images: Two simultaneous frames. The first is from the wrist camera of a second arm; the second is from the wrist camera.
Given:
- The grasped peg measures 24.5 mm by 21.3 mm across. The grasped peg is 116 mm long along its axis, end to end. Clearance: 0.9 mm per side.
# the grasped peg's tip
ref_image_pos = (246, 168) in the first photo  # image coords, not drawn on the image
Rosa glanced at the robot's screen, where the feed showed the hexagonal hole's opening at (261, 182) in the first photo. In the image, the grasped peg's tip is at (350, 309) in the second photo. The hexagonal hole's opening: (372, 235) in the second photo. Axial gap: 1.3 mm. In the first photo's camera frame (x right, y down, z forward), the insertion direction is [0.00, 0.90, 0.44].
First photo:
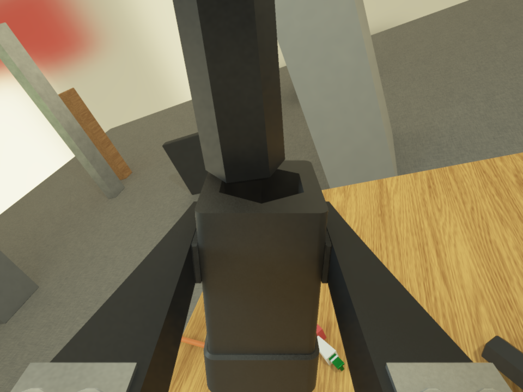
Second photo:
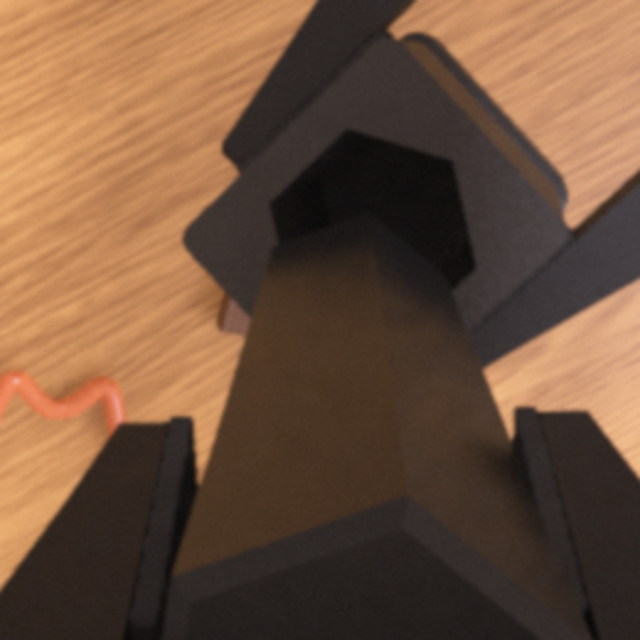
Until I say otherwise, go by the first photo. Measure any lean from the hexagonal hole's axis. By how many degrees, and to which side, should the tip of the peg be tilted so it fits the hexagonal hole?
6° to the left
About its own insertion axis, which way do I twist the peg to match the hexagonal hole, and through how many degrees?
Counterclockwise, through 24 degrees.
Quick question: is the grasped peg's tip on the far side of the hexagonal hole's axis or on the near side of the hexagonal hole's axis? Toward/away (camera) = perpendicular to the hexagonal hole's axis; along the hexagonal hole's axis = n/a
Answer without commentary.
far side
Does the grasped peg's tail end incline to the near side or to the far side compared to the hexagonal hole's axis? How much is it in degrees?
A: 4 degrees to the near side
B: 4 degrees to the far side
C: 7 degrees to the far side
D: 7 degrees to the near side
A
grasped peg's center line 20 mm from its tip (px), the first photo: (237, 103)
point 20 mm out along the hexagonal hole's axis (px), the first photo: (261, 112)
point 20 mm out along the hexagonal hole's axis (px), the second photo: (355, 256)
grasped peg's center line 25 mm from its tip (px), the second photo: (352, 352)
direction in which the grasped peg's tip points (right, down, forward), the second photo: [-0.02, -0.23, 0.97]
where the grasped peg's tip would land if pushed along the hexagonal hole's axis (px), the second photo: (352, 308)
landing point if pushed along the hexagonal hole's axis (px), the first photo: (246, 171)
